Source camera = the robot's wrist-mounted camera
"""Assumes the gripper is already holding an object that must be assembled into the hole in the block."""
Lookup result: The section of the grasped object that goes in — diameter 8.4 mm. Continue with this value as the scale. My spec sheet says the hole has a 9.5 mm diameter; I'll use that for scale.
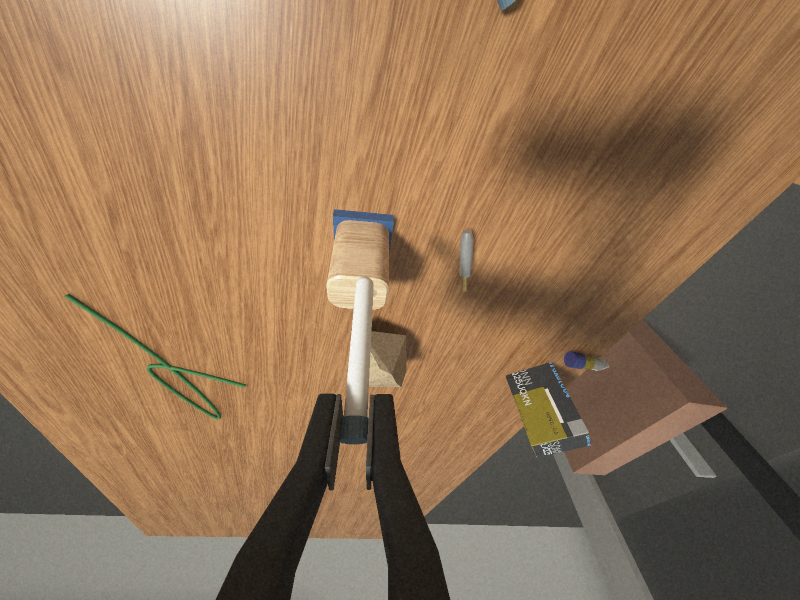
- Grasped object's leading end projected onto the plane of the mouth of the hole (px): (367, 246)

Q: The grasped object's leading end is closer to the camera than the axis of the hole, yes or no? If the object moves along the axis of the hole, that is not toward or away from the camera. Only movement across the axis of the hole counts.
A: Yes

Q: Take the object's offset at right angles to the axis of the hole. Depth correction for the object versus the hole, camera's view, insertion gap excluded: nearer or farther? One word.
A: farther
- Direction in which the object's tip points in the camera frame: [-0.02, -0.80, 0.60]
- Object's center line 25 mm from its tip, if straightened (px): (362, 321)
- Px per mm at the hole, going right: 1.6
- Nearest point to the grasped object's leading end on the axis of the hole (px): (368, 324)

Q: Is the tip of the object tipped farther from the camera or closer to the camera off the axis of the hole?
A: Closer
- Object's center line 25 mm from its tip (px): (362, 322)
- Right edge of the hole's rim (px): (377, 294)
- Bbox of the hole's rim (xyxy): [362, 289, 377, 298]

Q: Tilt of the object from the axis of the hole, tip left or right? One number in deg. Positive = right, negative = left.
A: 0
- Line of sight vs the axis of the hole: 50 degrees
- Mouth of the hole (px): (369, 293)
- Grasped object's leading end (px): (365, 278)
